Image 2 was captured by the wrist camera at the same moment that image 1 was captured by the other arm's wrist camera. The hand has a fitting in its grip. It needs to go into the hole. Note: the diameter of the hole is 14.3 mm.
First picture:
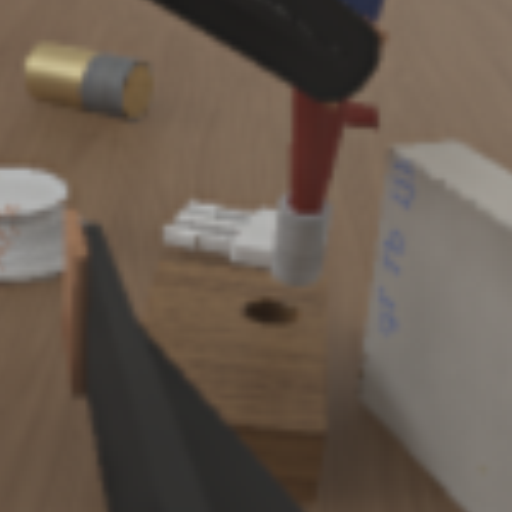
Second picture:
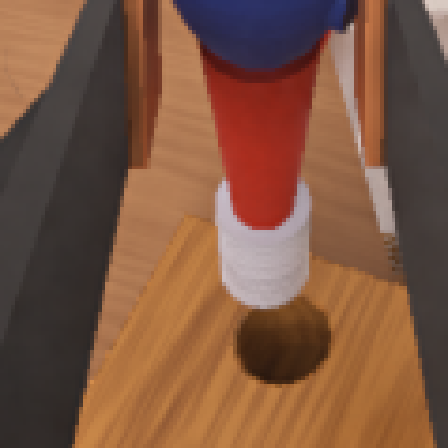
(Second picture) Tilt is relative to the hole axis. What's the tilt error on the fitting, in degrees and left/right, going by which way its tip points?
10° left

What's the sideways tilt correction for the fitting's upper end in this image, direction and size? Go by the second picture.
Left, 10°

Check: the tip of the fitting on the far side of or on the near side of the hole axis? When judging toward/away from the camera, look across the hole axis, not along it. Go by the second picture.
far side

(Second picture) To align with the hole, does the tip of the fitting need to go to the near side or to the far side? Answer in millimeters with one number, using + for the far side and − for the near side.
-5.9

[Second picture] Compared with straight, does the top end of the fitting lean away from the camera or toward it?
toward

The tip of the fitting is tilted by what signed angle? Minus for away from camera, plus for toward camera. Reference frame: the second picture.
-6°
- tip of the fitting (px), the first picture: (295,271)
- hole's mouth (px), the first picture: (271,311)
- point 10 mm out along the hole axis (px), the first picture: (274,275)
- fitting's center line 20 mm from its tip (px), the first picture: (305,203)
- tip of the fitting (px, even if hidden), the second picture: (264,269)
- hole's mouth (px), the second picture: (282,337)
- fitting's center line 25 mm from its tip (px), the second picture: (262,181)
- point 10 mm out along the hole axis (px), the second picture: (269,305)
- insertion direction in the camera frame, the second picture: [0.21, 0.67, 0.72]
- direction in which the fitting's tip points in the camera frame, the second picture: [0.02, 0.65, 0.76]
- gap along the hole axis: 9.9 mm
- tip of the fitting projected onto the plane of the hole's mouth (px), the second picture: (277,301)
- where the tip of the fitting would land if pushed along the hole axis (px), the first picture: (291,307)

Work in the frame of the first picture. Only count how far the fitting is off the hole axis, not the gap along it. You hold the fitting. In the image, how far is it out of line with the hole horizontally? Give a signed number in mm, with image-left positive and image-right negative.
-5.0 mm
